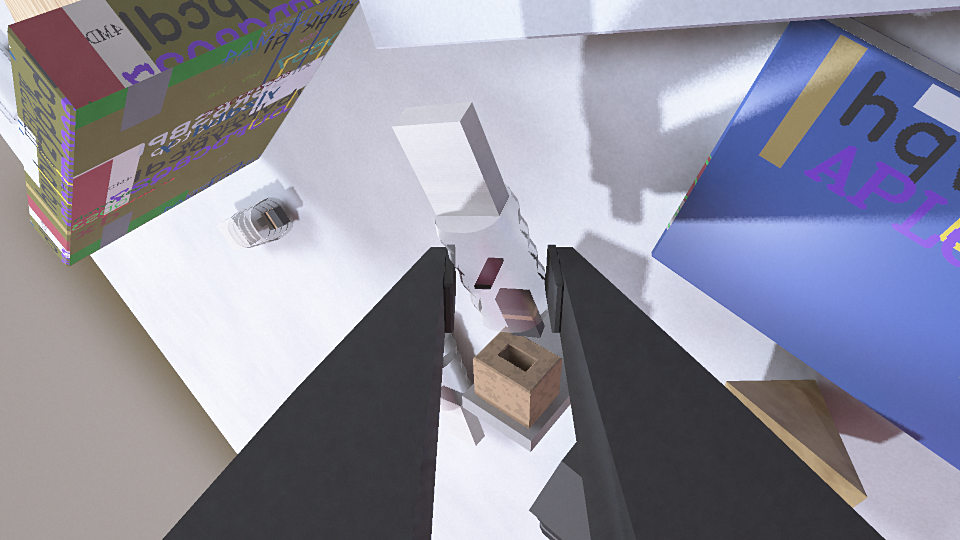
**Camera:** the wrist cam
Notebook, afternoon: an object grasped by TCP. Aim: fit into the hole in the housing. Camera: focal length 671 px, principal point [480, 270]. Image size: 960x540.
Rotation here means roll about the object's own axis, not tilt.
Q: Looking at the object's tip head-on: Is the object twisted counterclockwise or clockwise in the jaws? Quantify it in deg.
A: Counterclockwise, 22°
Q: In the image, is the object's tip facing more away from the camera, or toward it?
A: Away
